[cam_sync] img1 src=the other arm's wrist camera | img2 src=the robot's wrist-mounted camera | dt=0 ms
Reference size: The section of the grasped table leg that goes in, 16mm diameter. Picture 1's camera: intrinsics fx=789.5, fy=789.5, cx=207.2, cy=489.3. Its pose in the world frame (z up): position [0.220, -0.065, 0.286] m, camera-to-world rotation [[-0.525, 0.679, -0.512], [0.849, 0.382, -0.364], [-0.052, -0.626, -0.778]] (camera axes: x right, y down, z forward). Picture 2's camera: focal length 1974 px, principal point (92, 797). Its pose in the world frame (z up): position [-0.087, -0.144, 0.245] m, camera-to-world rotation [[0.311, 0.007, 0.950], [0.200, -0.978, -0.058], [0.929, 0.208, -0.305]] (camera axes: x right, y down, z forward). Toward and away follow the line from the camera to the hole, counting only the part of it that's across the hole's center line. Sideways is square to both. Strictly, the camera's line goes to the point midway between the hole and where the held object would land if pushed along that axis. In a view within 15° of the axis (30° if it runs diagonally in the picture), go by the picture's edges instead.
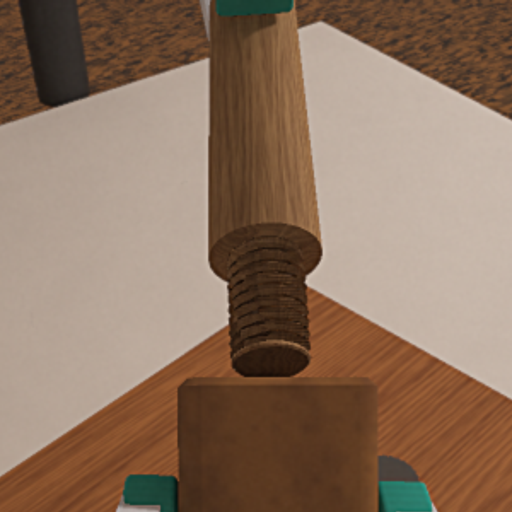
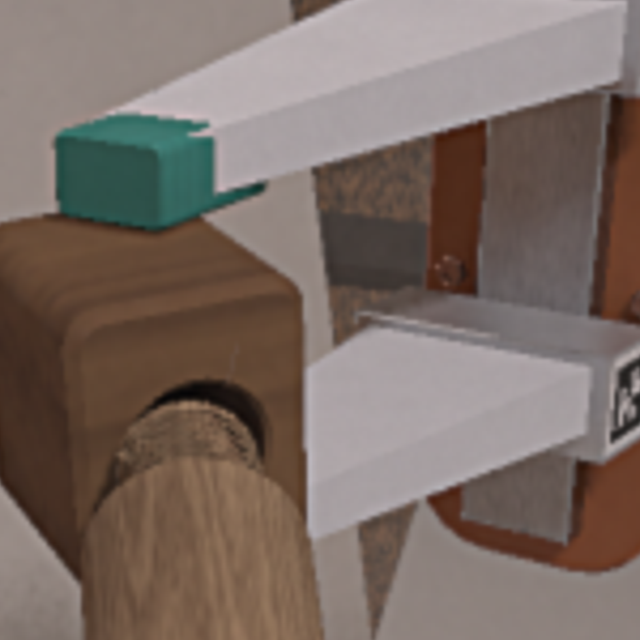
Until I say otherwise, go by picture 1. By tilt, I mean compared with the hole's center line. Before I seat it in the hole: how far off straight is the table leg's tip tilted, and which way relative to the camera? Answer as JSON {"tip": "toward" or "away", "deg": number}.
{"tip": "toward", "deg": 19}

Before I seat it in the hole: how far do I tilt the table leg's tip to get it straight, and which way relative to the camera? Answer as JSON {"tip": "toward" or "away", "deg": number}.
{"tip": "away", "deg": 19}

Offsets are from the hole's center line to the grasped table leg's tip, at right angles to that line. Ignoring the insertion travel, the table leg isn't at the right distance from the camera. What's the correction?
Bring it closer to the camera.

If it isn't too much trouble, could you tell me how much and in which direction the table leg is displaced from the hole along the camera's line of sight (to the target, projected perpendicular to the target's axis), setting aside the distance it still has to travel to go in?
2.9 mm away from the camera

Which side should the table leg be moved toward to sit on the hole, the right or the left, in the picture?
left

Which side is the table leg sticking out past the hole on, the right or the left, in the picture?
right

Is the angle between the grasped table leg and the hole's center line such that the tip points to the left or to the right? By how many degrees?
3° right

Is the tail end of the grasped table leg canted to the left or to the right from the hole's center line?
Left
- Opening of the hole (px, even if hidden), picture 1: (266, 383)
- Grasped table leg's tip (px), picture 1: (270, 364)
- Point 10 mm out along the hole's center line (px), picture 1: (266, 330)
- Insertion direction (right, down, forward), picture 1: [0.01, 1.00, 0.04]
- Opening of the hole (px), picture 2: (197, 459)
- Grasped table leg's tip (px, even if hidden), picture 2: (187, 466)
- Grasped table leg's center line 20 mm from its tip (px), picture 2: (194, 549)
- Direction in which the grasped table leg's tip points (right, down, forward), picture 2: [0.00, -0.55, 0.83]
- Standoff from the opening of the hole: 4.0 mm
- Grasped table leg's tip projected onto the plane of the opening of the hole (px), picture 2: (173, 453)
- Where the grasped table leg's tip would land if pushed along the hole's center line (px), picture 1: (271, 385)

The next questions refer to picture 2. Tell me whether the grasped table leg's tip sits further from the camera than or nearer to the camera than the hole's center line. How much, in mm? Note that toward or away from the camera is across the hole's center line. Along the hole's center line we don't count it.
2.7 mm nearer

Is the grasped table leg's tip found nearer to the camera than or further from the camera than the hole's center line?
Nearer
